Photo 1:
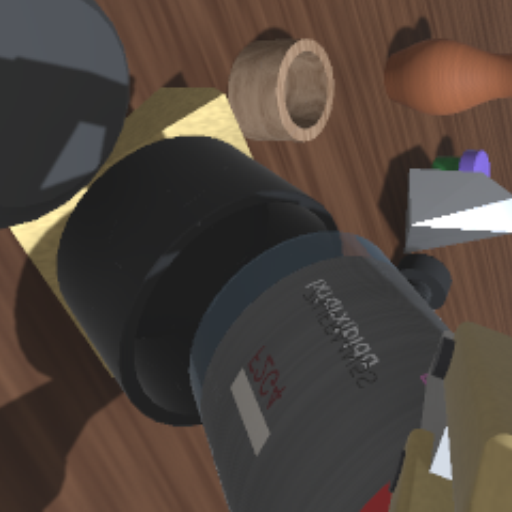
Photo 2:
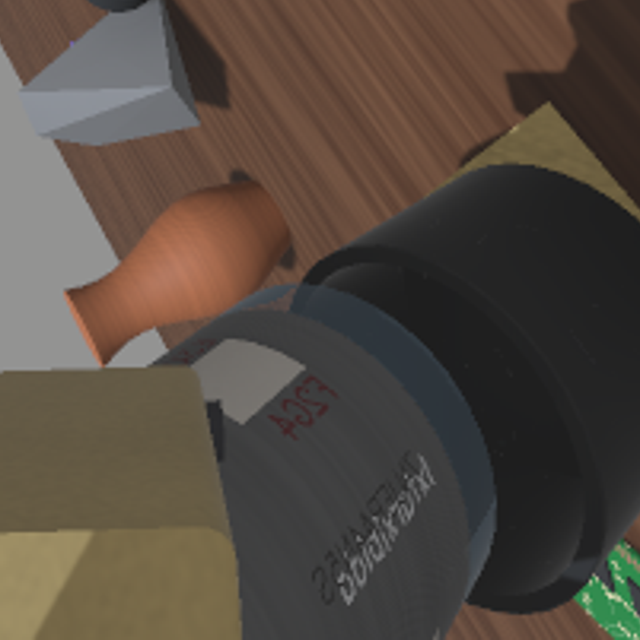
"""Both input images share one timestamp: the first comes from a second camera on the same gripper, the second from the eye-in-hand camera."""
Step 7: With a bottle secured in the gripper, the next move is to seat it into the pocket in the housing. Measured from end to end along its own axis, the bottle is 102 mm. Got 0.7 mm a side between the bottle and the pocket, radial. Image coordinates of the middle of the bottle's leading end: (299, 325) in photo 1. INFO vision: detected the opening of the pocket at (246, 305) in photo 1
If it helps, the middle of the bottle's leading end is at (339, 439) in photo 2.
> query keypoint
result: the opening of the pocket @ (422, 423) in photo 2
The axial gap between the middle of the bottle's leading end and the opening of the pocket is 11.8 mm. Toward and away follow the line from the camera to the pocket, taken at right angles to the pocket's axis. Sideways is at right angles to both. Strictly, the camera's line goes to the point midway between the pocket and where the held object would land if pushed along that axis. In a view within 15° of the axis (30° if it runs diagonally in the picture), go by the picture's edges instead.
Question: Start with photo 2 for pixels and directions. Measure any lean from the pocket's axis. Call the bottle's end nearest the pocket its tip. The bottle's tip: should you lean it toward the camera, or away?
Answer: toward

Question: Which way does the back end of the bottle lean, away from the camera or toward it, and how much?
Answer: Toward the camera, 11.9 degrees.

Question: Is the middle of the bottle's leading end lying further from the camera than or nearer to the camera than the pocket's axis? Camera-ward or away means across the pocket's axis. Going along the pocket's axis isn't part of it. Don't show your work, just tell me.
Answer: further

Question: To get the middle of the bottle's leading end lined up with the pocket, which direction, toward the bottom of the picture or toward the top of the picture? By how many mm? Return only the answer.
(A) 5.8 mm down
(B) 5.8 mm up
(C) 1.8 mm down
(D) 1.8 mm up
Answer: A

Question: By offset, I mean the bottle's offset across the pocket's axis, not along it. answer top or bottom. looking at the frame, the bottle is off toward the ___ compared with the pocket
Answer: top
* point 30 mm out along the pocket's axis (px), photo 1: (315, 373)
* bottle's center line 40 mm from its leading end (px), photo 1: (370, 451)
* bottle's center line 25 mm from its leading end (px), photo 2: (262, 523)
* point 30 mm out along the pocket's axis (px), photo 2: (307, 523)
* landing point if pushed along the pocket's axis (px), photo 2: (381, 405)
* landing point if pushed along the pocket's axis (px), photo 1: (273, 302)

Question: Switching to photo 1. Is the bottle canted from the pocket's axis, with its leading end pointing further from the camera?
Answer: yes
